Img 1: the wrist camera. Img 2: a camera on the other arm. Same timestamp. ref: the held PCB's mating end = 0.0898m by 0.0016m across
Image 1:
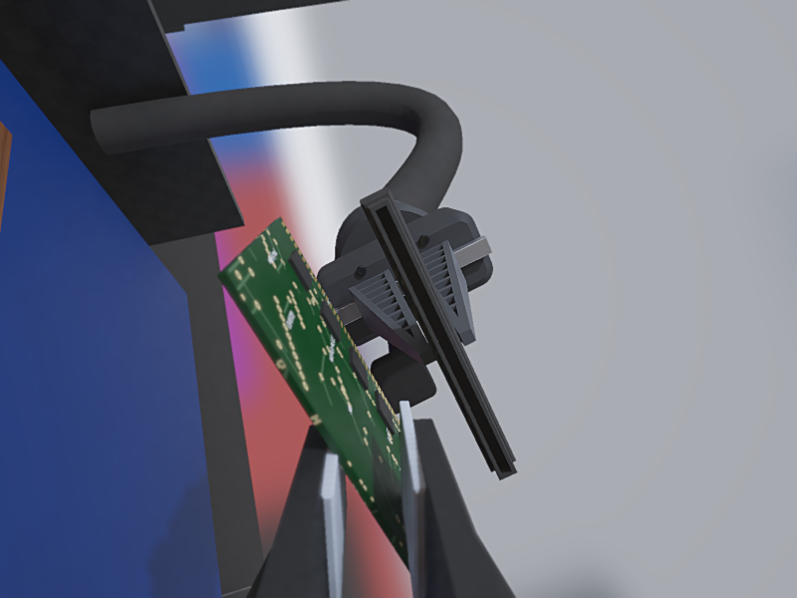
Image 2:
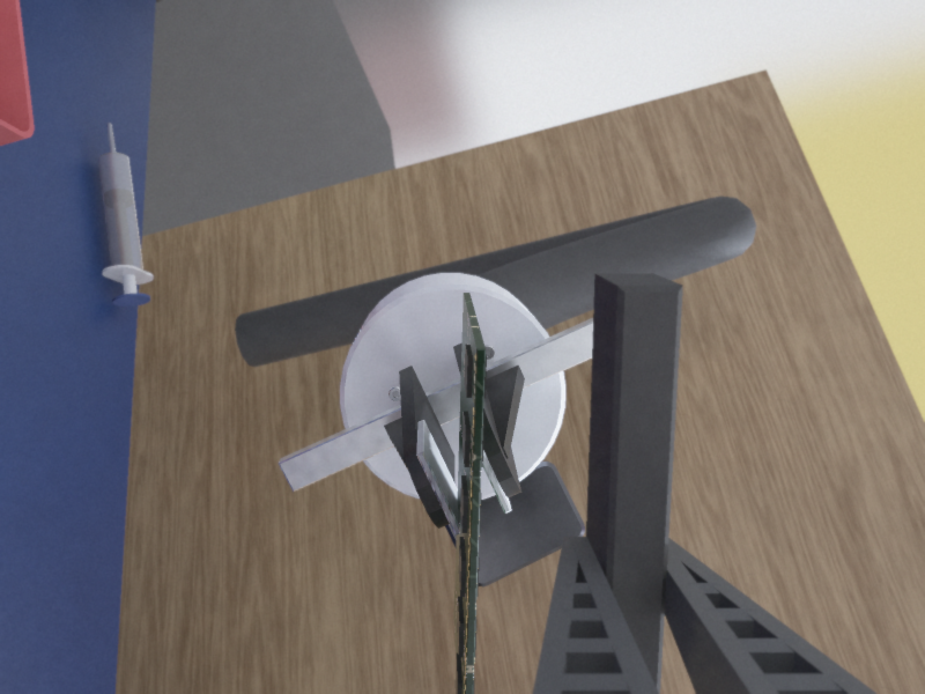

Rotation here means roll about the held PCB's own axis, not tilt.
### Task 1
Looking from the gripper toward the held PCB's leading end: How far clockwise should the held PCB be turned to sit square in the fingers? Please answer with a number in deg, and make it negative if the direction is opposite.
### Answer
25.8
